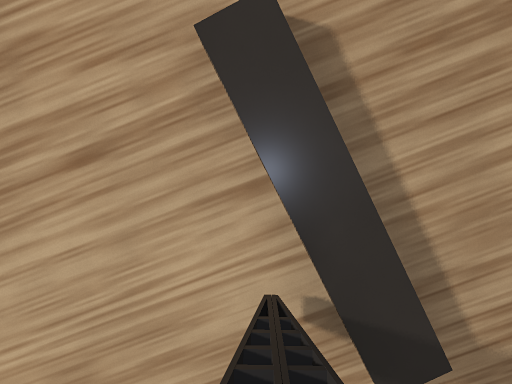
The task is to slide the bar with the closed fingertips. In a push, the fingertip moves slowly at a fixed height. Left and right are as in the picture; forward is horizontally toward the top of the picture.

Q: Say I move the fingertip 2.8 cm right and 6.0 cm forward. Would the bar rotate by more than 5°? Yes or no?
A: No

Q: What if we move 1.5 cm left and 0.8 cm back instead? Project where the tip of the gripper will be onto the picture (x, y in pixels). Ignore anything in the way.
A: [244, 321]

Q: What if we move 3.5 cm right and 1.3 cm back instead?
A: [331, 329]

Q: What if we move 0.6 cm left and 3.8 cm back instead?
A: [259, 371]

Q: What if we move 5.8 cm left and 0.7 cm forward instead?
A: [168, 295]
